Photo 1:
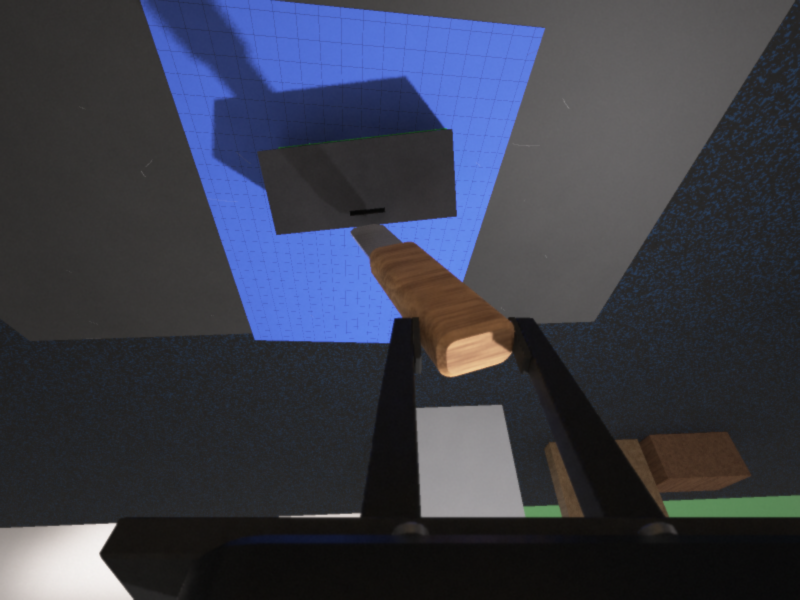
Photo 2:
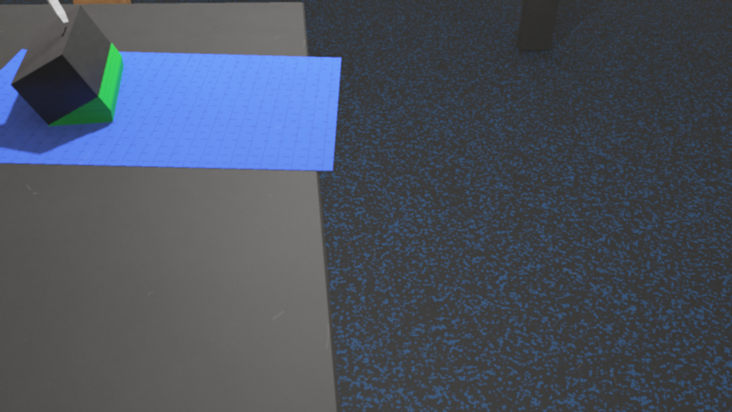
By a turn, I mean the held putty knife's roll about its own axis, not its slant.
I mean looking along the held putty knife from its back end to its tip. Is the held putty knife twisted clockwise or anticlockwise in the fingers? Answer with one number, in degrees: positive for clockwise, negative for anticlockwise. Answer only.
-7
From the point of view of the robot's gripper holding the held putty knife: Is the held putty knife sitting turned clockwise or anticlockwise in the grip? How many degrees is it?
Anticlockwise, 7°
